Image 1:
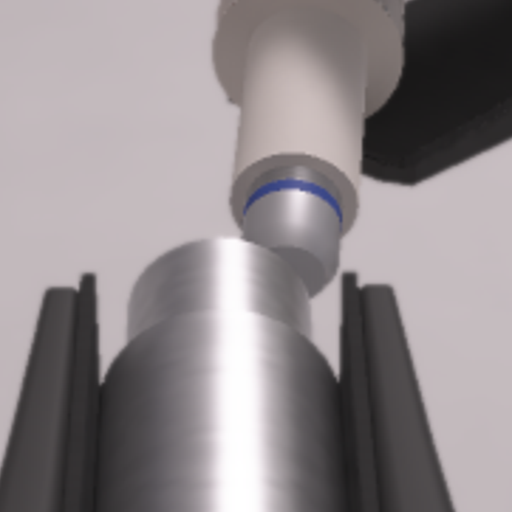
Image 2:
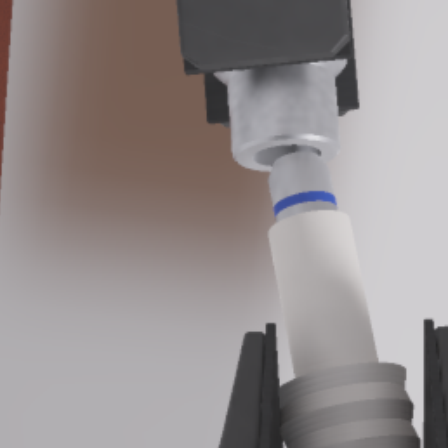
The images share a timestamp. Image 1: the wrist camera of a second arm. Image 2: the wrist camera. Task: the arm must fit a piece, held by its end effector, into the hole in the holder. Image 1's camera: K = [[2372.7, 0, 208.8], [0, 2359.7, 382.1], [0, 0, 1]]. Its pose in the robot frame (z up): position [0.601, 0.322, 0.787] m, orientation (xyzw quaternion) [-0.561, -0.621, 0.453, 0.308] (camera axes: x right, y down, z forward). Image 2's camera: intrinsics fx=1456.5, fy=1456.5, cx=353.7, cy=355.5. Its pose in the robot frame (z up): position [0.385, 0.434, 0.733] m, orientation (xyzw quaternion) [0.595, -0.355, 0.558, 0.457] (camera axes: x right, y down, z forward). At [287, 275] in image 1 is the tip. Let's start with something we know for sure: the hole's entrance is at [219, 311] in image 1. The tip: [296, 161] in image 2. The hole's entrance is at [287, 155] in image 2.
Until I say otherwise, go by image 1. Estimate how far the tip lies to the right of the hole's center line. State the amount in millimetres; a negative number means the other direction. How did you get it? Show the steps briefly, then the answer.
Tip at [287, 275], hole at [219, 311]
Gap along the axis ≈ 2.3 mm
Pushed straight in, it lands at [288, 294]
Its miss has a component of 69.9 px right
Scale that way ≈ 15.25 px/mm
Offset = 69.9 / 15.25 = 4.6 mm
So: 4.6

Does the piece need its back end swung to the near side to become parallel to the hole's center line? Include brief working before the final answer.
Tip at [287, 275]
30 mm back along its center line: [310, 20]
If it were straight, that would be at [276, 56]
The difference has a component of 37.0 px to the near side
At about 11.65 px/mm, that's 37.0 / 11.65 = 3.2 mm
Its back end leans asin(3.2 / 30) = 6° that way, so its tip points to the far side
So: No

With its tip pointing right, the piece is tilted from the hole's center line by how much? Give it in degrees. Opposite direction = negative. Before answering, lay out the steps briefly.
Tip at [287, 275]
30 mm back along its center line: [310, 20]
If it were straight, that would be at [276, 56]
The difference has a component of 34.6 px right
At about 13.19 px/mm, that's 34.6 / 13.19 = 2.6 mm
Its back end leans asin(2.6 / 30) = 5° that way, so its tip points left
So: -5

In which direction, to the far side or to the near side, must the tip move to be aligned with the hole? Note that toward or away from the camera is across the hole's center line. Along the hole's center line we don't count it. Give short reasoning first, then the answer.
Image 1: tip at [287, 275], hole at [219, 311]
Image 2: tip at [296, 161], hole at [287, 155]
Let g be the gap along the axis, d the offset away from image 1's camera, and s the offset to the right in image 1
s ≈ 4.6 mm
In image 1 it looks 2.3 mm out along the axis: 0.57 g - 0.82 d + 0.02 s = 2.3
In image 2 it looks 0.7 mm out along the axis: 0.95 g + 0.01 d - 0.31 s = 0.7
Solving: g = 2.2 mm, d = -1.1 mm
So: Far side
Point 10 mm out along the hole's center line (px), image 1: [218, 229]
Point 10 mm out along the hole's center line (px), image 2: [294, 242]
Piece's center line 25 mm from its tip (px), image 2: [339, 382]
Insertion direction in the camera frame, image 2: [-0.09, -0.98, 0.18]
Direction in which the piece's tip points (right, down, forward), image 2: [-0.19, -0.95, 0.26]
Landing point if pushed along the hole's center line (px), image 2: [294, 141]

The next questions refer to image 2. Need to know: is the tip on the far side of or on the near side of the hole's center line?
Near side

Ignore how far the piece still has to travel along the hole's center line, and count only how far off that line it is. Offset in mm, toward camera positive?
4.6 mm
